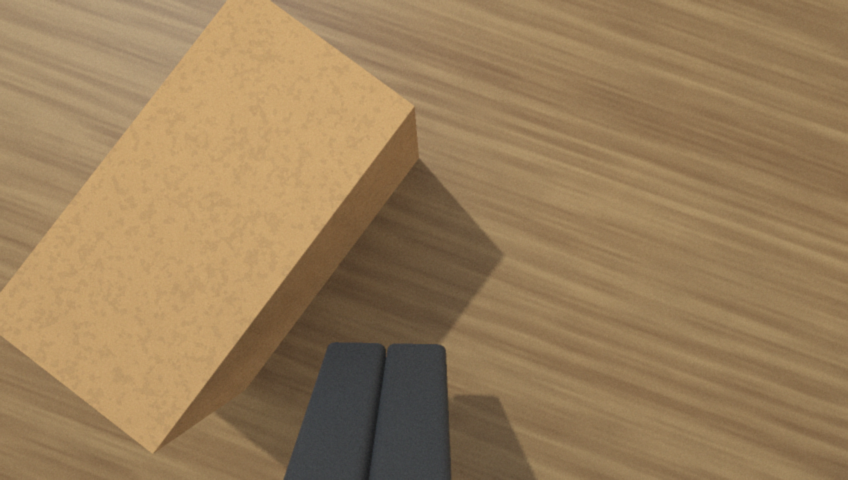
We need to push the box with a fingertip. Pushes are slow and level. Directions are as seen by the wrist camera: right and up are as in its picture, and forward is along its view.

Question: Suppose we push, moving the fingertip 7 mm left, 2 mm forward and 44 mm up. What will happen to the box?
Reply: It slides, and turns counterclockwise by about 25° (seen from above).
